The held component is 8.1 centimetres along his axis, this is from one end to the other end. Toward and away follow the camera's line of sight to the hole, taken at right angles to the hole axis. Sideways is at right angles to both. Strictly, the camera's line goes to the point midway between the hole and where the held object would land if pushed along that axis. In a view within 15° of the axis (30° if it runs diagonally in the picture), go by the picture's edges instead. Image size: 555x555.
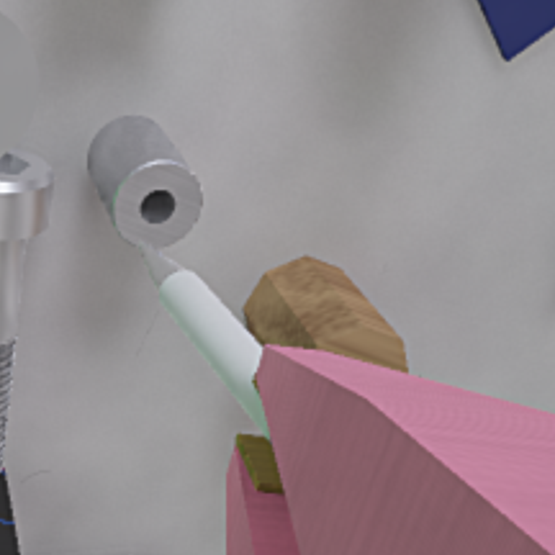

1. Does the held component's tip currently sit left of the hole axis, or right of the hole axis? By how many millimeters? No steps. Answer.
left, 6.4 mm
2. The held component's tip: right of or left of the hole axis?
left
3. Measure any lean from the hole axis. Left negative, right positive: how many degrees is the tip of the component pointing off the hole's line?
-6°
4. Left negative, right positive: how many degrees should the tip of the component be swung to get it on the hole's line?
6°
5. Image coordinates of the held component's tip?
(140, 244)
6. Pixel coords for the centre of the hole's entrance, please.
(157, 206)
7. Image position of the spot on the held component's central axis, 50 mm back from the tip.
(251, 375)
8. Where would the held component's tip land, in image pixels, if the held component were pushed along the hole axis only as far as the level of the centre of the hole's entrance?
(124, 213)
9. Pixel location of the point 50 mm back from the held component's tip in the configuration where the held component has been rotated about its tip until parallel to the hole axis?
(213, 384)
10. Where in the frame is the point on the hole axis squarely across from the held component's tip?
(175, 236)
